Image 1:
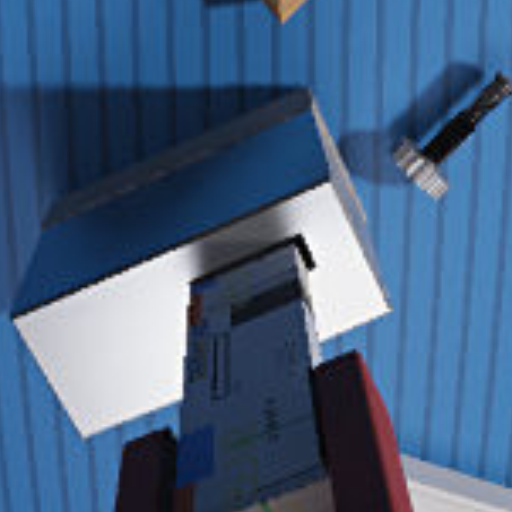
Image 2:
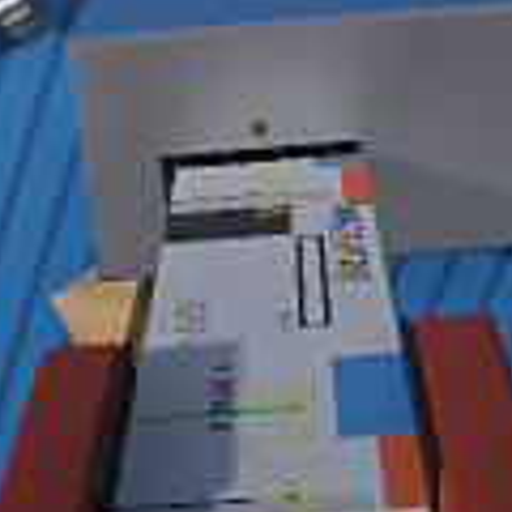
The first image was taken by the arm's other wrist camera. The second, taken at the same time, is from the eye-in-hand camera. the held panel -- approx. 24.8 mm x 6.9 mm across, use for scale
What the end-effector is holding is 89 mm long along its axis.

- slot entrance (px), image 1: [252, 275]
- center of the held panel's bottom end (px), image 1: [247, 279]
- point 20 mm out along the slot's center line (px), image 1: [254, 314]
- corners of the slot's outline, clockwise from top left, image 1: [186, 281], [301, 231], [318, 267], [204, 316]
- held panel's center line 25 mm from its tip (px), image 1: [250, 331]
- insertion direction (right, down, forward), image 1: [-0.01, -0.30, 0.96]
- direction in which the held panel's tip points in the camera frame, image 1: [-0.01, -0.30, 0.95]
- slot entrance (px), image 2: [263, 180]
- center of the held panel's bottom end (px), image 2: [271, 185]
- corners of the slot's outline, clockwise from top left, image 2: [159, 156], [361, 139], [366, 204], [167, 221]
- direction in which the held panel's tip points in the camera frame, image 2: [-0.05, -0.35, 0.94]
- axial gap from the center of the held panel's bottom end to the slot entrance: 2 mm
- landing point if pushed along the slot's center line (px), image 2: [271, 180]
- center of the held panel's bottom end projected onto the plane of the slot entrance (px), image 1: [247, 276]
